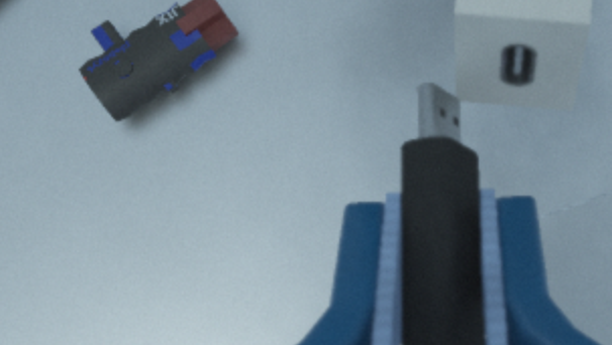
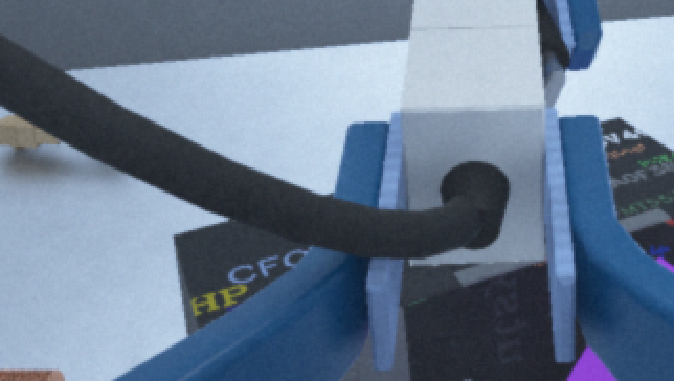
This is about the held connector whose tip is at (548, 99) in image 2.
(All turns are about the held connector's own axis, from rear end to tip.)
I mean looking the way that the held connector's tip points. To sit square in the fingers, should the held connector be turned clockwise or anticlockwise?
clockwise
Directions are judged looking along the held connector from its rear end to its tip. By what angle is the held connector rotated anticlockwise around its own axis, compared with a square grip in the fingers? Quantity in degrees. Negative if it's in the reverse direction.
25
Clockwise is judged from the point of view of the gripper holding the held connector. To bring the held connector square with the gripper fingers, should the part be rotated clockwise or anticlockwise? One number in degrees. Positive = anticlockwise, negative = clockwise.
-25
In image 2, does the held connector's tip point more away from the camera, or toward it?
toward
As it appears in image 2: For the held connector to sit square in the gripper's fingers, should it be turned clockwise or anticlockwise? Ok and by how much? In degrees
25° anticlockwise
